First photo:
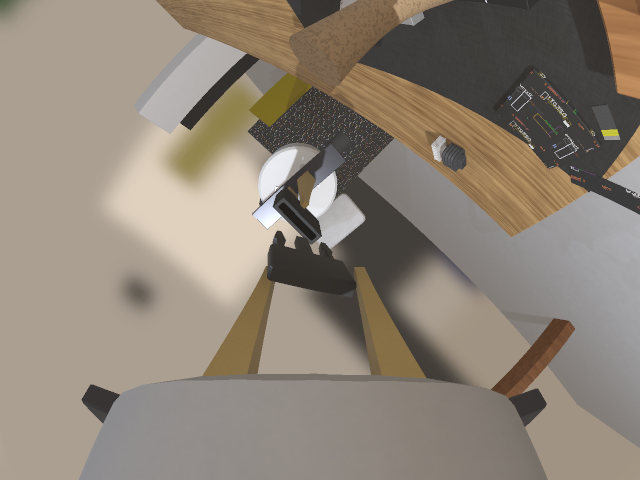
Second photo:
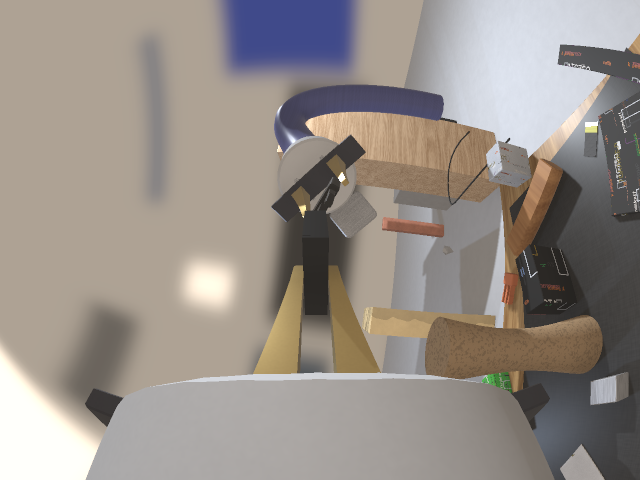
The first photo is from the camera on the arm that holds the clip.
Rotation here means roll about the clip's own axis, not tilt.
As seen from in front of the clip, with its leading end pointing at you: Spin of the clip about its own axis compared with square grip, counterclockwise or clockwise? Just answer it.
counterclockwise
